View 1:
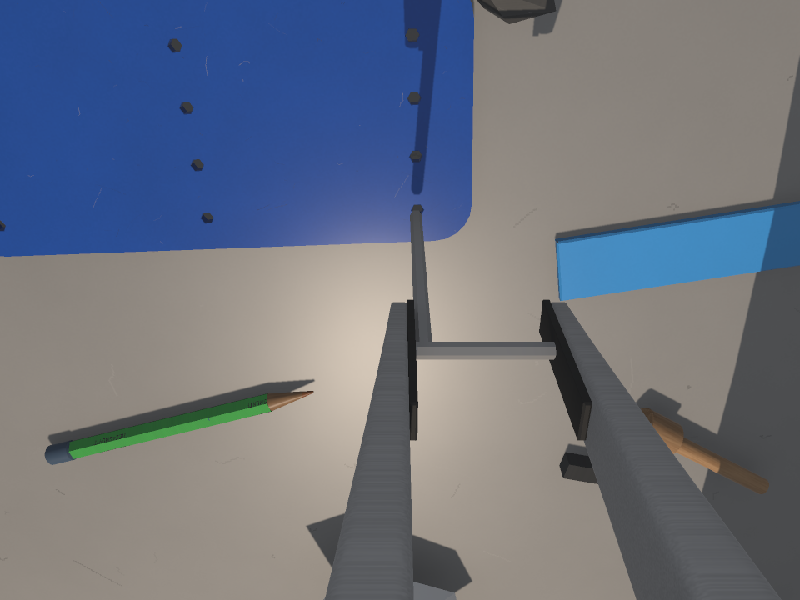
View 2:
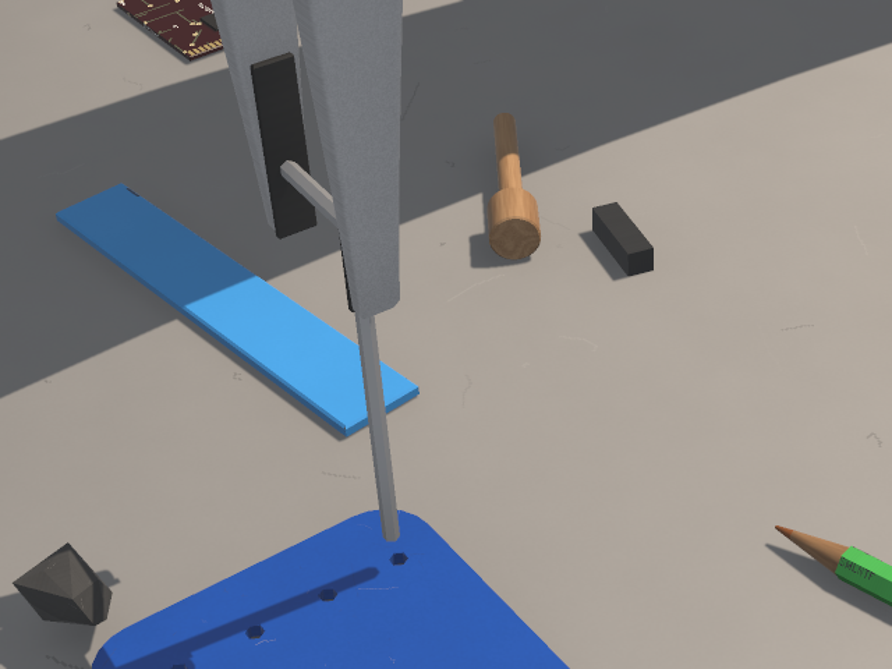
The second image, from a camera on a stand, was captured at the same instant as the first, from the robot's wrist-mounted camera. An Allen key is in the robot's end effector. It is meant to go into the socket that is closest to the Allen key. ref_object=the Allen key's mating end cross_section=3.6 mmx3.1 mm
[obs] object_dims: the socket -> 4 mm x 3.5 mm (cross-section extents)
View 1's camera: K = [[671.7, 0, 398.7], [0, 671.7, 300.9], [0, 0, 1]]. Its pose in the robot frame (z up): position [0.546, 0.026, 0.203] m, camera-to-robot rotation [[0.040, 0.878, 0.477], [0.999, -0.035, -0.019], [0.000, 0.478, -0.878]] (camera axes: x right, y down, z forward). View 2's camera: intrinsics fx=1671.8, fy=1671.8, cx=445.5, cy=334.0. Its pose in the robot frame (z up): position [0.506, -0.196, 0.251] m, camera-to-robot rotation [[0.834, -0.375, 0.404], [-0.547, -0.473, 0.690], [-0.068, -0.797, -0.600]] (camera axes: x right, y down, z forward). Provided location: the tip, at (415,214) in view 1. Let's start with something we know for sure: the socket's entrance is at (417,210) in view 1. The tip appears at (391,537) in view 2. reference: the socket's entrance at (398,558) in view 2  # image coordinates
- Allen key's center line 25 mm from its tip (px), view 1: (417,248)
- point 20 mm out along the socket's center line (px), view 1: (419,235)
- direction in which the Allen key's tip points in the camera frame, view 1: [0.00, -0.48, 0.88]
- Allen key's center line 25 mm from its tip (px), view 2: (380,444)
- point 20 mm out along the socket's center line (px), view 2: (389,487)
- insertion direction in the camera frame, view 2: [0.07, 0.80, 0.60]
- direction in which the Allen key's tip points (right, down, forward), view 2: [0.07, 0.80, 0.60]
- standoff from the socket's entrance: 8 mm
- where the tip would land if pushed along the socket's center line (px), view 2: (394,563)
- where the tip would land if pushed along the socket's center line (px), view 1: (415,206)
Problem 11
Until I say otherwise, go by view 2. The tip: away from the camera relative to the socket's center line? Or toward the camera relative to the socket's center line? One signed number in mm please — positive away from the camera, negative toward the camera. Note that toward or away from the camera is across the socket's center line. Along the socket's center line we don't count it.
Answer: -1
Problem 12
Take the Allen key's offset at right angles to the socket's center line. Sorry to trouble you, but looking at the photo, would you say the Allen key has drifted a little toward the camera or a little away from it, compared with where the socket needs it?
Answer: toward
